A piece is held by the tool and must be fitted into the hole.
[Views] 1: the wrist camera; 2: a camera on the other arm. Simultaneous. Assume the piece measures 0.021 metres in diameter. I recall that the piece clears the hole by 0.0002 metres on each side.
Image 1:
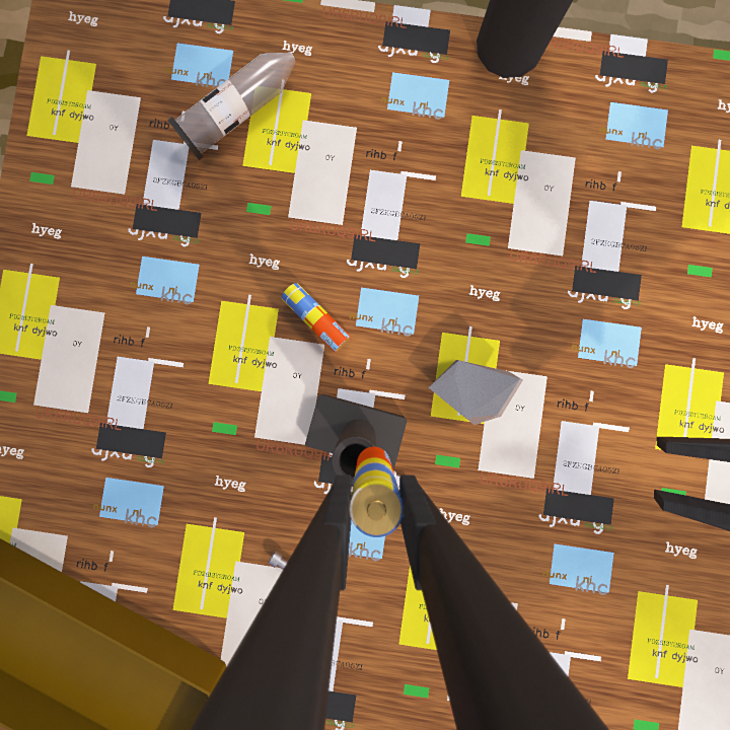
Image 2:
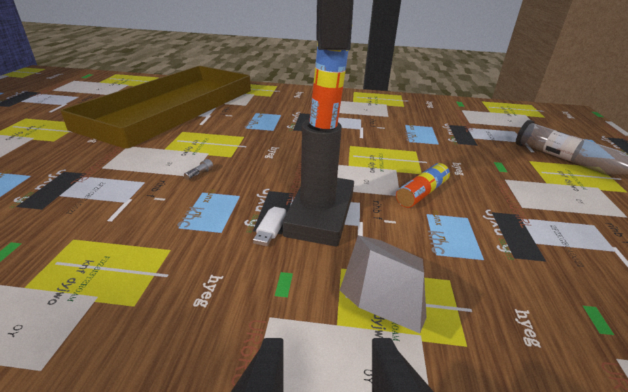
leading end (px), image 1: [373, 463]
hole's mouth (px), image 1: [355, 461]
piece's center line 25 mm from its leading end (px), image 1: [374, 475]
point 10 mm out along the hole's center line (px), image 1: [354, 466]
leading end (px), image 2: [323, 123]
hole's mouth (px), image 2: [321, 125]
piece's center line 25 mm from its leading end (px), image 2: [327, 90]
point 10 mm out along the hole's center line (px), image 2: [322, 112]
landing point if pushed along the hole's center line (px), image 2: [323, 131]
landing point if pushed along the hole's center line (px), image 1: [373, 460]
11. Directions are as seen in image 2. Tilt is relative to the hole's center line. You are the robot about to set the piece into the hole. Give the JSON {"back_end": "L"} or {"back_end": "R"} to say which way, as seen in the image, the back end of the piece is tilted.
{"back_end": "R"}
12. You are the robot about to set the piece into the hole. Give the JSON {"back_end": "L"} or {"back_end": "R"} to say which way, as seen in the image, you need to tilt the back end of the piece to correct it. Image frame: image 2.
{"back_end": "L"}
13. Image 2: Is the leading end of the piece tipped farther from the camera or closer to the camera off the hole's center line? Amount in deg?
1° closer
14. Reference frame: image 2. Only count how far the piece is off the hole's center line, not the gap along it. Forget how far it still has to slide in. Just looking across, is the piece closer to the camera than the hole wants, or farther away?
closer
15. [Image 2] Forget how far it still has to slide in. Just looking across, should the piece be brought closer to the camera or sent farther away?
farther away
